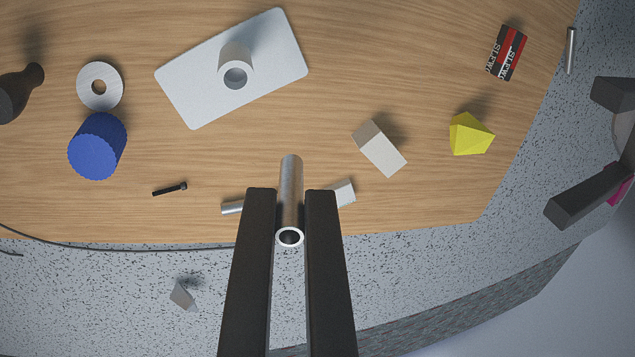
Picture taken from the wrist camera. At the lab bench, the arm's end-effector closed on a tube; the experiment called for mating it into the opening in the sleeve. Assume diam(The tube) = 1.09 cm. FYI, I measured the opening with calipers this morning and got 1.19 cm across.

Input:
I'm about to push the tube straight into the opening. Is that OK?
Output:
Not yet. Swing the tube's back end 11° to the right and 6° further from the camera, pivoting on its tip. Move the tube 18 mm to the left and 38 mm nearer to the camera. Then slide it straight in.

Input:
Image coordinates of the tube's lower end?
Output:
(291,163)

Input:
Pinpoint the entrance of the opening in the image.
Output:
(235,78)

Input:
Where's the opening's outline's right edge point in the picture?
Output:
(247,76)

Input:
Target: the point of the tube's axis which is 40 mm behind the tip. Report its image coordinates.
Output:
(289,220)

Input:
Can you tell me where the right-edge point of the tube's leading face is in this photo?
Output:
(303,162)

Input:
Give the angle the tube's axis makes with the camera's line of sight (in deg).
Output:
32°

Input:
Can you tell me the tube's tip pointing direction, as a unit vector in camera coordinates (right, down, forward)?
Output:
[-0.05, -0.57, 0.82]

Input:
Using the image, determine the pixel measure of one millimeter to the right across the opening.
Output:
2.0

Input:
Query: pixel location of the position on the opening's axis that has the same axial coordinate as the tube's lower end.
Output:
(236,101)

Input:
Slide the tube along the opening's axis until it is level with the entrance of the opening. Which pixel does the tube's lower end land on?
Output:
(282,134)
